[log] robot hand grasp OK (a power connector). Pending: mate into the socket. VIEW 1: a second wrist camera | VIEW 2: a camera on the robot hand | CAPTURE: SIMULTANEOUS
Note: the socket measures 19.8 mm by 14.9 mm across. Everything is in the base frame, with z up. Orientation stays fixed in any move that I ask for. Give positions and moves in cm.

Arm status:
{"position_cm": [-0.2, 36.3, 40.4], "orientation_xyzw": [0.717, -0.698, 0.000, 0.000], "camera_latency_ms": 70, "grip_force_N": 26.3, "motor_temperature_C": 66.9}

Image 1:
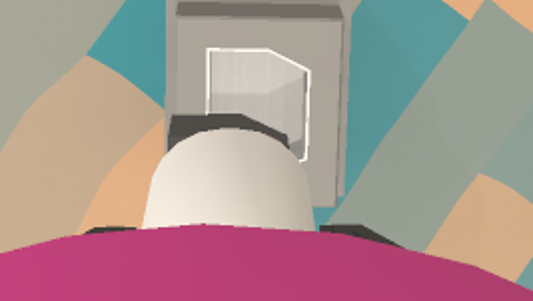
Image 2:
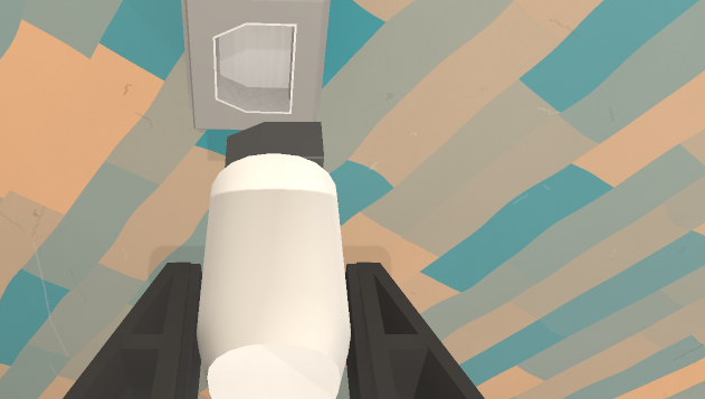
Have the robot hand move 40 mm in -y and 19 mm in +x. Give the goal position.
[1.7, 32.3, 40.4]
